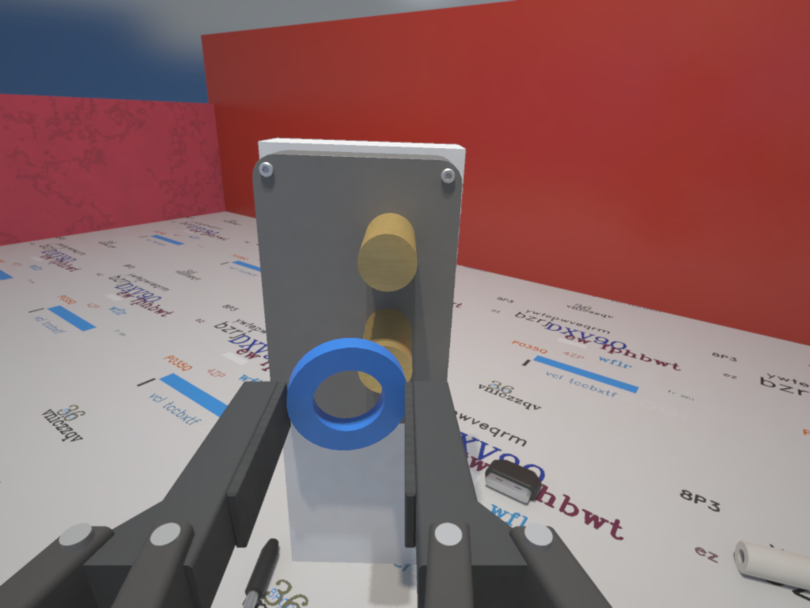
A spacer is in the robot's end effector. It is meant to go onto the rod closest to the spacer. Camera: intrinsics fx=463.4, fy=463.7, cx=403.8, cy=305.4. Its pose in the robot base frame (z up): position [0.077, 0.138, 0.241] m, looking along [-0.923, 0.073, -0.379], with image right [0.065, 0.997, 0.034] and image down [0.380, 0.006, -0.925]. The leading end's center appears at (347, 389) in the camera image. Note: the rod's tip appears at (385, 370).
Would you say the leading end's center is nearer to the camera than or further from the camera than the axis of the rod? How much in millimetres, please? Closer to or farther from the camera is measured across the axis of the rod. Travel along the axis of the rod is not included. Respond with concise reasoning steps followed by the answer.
Leading end at (347, 389), rod at (385, 370)
Gap along the axis ≈ 25.5 mm
Pushed straight on, it lands at (356, 348)
Its miss has a component of 18.0 px nearer to the camera
Scale that way ≈ 2.58 px/mm
Offset = 18.0 / 2.58 = 7.0 mm
Final answer: 7.0 mm nearer
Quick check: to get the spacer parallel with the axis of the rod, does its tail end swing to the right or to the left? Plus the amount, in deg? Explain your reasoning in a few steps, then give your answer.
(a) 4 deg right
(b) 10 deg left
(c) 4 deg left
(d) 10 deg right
Leading end at (347, 389)
10 mm back along its center line: (350, 410)
If it were straight, that would be at (343, 410)
The difference has a component of 6.4 px to the right
At about 3.75 px/mm, that's 6.4 / 3.75 = 1.7 mm
Its tail end leans asin(1.7 / 10) = 10° that way, so its leading end points to the left
Final answer: b
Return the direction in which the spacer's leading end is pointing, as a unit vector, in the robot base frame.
[-0.99, -0.11, 0.01]
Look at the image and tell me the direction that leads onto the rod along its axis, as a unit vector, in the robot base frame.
[-1.00, 0.07, 0.00]
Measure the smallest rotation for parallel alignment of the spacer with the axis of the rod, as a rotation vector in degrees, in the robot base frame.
[0, 0, -10]
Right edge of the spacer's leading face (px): (404, 391)
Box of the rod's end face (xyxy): [358, 346, 412, 393]
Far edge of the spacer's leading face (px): (342, 437)
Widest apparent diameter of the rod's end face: 54 px
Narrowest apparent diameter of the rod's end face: 47 px
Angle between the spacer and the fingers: 10 deg
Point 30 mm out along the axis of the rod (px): (381, 423)
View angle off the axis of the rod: 30 deg
